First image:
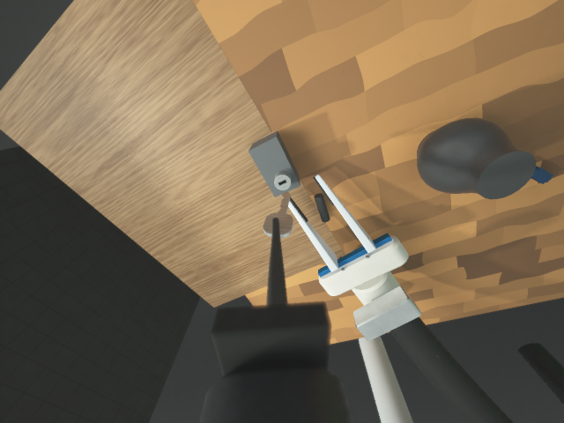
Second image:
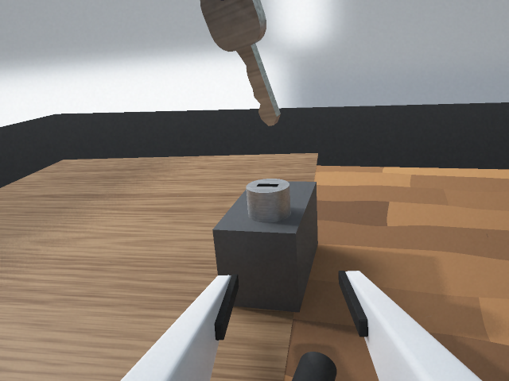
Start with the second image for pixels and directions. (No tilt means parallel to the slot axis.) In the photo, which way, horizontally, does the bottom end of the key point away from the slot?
Right

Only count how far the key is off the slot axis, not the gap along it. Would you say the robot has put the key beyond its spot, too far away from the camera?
No

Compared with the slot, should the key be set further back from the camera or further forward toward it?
Further back

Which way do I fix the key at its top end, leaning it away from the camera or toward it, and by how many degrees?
Away from the camera, 5°

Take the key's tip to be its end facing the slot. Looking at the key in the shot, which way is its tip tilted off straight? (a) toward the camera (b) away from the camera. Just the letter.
b

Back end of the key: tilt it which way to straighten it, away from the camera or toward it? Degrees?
Away from the camera, 5°

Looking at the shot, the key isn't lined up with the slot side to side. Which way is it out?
Right

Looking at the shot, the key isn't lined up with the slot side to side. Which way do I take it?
Left
